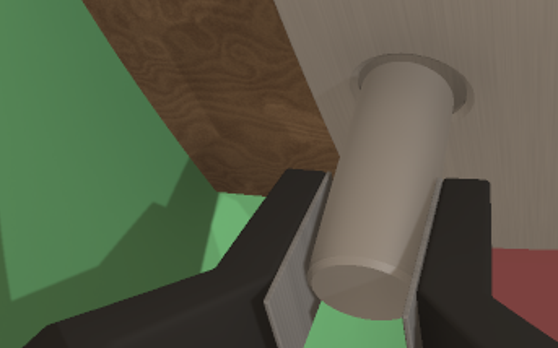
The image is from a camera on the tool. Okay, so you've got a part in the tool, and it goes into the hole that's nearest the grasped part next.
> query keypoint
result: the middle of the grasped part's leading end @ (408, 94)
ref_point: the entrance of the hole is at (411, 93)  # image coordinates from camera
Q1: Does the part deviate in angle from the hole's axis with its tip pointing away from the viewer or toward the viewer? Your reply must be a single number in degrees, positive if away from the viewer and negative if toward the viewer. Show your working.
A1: If it were straight, the part would be seen about 55° from end-on
It's seen about 44° from end-on
Its rear end leans 55 - 44 = 11° toward the viewer, so its tip points away from the viewer
=> 11

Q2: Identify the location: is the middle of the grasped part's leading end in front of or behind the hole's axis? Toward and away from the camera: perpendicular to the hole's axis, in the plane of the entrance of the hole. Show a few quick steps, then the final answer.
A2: Tip at (408, 94), hole at (411, 93)
Gap along the axis ≈ 2.9 mm
Pushed straight in, it lands at (410, 81)
Its miss has a component of 11.7 px toward the viewer
Scale that way ≈ 3.21 px/mm
Offset = 11.7 / 3.21 = 3.6 mm
=> In front
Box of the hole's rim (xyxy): [356, 58, 466, 124]
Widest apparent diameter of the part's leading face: 83 px
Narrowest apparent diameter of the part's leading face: 60 px
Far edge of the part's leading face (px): (402, 123)
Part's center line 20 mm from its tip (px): (388, 181)
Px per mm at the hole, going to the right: 5.5
